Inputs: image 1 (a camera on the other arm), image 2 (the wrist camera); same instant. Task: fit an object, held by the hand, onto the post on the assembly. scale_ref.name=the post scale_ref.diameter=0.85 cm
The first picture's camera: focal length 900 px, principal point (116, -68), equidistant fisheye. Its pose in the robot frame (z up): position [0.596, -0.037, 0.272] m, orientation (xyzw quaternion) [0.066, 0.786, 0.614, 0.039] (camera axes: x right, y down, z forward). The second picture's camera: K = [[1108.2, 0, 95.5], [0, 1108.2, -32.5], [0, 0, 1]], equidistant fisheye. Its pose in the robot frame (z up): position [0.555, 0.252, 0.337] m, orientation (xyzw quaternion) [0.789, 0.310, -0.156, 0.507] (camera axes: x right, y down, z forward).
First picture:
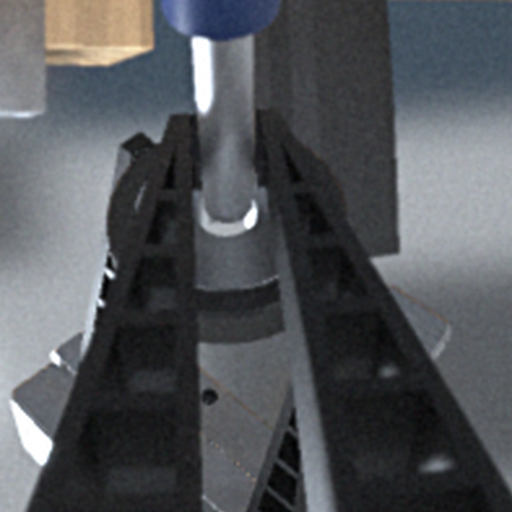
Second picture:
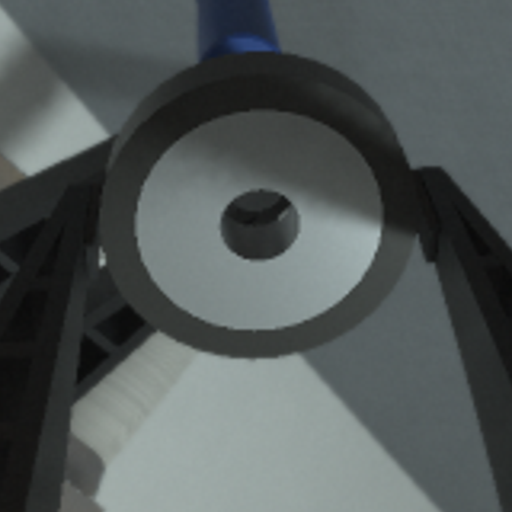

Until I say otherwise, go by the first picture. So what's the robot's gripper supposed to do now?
It's lined up and straight, so push it straight on.
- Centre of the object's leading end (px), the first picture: (226, 211)
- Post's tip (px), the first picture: (228, 203)
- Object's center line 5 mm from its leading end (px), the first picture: (226, 227)
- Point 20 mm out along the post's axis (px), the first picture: (230, 265)
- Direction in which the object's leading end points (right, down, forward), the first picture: [-0.11, -0.80, -0.59]
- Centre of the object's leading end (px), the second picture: (256, 192)
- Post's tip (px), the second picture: (254, 183)
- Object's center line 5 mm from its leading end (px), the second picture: (257, 208)
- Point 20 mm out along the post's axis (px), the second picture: (262, 252)
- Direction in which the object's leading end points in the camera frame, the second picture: [0.08, -0.23, 0.97]
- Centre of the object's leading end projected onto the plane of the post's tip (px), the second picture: (255, 187)
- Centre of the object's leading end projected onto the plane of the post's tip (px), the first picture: (226, 205)
